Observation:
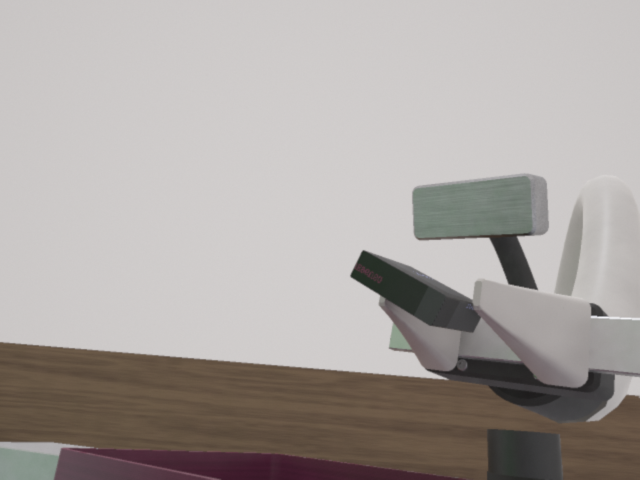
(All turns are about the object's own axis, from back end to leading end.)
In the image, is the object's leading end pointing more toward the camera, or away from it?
toward
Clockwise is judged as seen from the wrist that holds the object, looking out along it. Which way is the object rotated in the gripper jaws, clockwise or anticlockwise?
anticlockwise
